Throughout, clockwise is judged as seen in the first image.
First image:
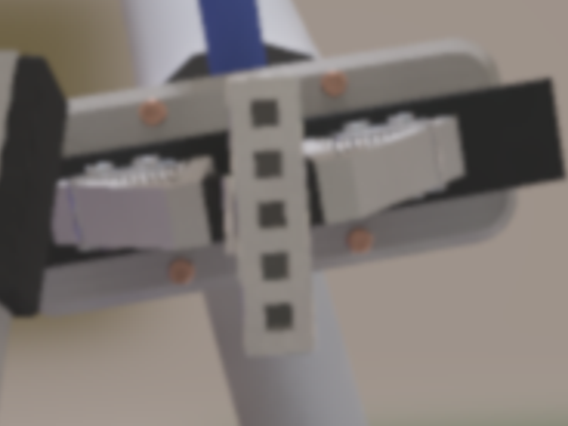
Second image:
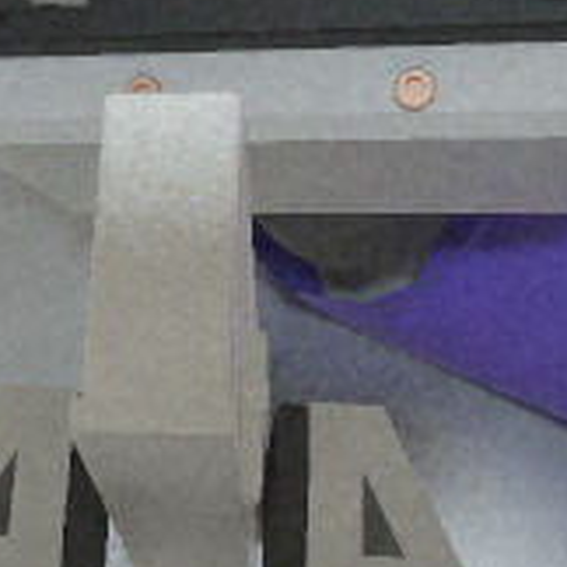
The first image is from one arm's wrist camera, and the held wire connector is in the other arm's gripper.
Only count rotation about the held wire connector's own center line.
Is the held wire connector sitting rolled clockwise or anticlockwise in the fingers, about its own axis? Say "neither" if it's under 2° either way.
clockwise
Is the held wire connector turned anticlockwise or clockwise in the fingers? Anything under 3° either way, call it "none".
clockwise
